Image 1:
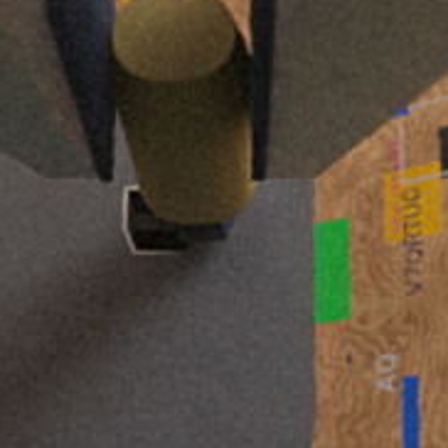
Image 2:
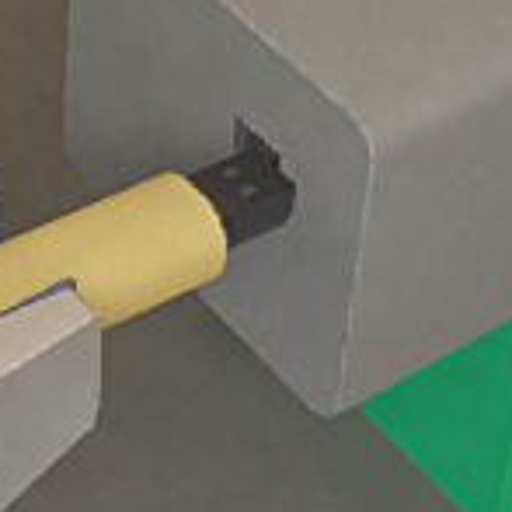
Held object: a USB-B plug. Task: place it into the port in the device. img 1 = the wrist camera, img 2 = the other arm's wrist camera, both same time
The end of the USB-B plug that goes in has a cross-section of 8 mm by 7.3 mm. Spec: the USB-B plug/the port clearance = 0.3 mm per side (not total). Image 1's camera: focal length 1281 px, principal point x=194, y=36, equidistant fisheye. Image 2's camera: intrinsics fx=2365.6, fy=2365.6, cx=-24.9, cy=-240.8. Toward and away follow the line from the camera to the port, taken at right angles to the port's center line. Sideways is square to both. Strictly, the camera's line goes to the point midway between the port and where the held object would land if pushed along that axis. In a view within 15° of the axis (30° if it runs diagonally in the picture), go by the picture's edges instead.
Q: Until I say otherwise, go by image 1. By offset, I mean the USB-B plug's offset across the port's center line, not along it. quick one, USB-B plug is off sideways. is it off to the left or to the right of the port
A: to the right

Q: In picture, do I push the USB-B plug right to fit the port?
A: No

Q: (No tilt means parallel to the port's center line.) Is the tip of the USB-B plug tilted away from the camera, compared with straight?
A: No

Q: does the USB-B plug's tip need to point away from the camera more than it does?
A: yes
